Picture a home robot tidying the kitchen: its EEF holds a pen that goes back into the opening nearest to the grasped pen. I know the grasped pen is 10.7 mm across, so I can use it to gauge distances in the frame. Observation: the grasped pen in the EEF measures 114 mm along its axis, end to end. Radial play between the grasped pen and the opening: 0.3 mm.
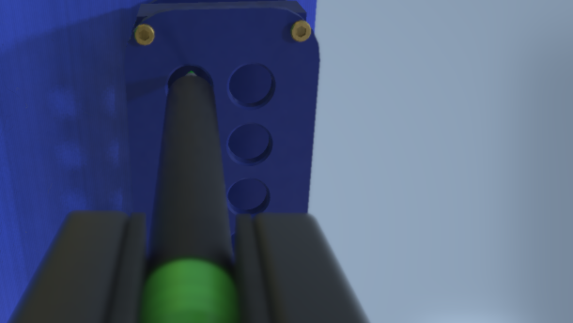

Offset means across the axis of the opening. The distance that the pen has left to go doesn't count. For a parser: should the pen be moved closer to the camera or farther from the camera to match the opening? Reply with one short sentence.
It should be moved farther from the camera.
